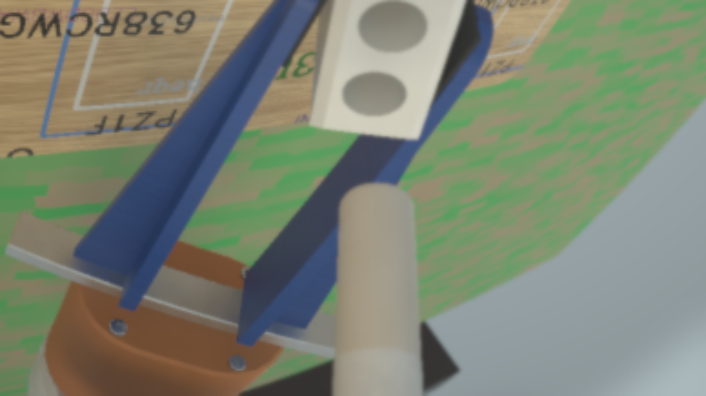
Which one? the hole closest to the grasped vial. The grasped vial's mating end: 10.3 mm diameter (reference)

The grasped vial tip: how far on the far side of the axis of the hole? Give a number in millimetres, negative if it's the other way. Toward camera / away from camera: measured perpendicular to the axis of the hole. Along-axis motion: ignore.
-5

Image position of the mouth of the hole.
(374, 94)

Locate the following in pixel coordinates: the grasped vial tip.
(376, 201)

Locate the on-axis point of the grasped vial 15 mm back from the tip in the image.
(377, 293)

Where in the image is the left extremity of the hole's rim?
(341, 95)

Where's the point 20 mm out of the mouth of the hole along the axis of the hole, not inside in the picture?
(374, 187)

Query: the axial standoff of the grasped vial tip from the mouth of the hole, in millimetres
26

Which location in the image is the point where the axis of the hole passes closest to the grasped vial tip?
(375, 220)

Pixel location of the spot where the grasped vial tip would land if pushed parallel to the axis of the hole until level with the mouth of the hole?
(375, 75)
